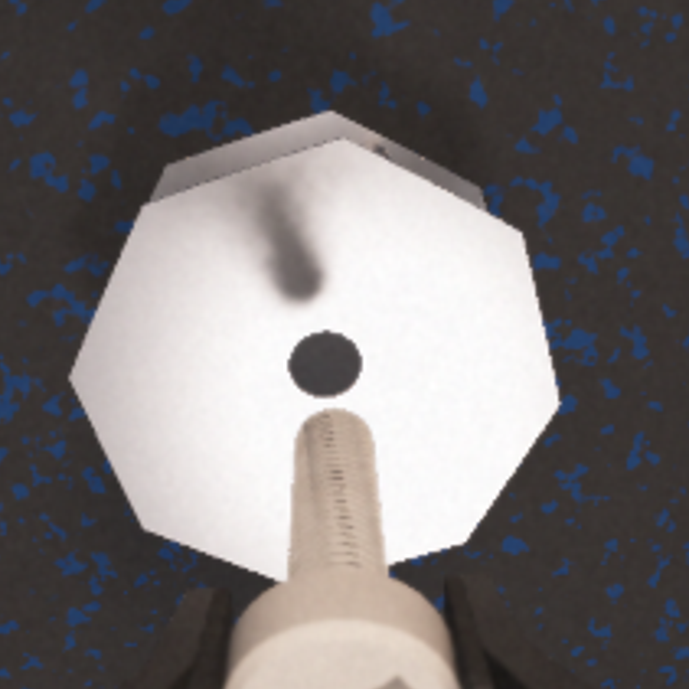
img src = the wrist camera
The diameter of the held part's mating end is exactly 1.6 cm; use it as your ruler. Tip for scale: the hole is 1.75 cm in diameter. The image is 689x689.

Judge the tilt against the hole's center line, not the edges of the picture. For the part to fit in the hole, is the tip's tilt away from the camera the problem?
Yes

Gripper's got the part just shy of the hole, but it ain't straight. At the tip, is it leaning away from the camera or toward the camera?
Away

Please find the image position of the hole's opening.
[325, 365]

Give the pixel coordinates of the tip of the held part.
[334, 442]

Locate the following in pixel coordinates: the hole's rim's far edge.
[329, 398]

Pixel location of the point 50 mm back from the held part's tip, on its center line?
[338, 586]

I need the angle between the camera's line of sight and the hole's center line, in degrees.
22 deg

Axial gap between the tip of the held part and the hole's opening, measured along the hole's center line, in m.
0.0410 m

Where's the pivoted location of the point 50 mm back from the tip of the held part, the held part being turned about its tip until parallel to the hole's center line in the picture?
[353, 592]

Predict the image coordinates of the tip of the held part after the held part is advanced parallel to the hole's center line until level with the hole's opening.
[324, 363]
